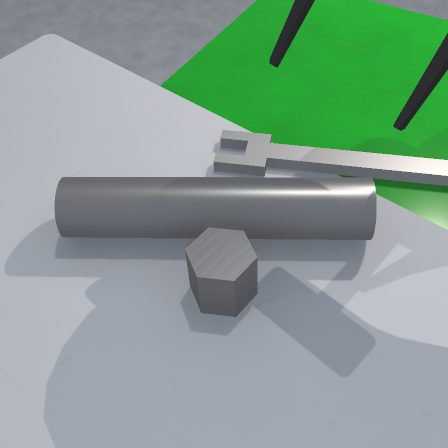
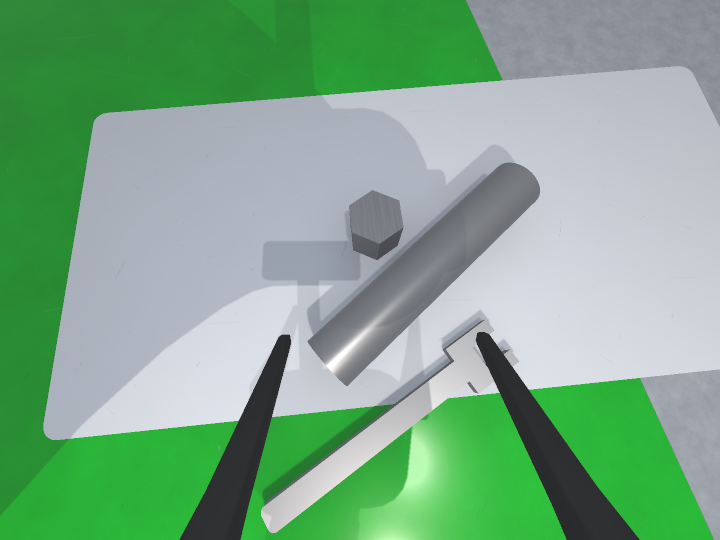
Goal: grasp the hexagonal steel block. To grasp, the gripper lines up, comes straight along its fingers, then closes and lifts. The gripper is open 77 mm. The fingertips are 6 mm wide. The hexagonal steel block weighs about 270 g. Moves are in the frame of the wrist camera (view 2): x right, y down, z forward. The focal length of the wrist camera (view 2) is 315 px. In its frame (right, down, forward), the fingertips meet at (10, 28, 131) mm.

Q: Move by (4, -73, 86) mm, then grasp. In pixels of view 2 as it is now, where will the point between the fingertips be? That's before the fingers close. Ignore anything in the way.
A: (380, 205)

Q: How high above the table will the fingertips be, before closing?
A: 29 mm

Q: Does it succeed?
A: Yes

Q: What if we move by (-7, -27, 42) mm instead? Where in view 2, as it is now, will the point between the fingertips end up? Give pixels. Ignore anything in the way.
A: (365, 272)

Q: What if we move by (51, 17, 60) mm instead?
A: (460, 344)
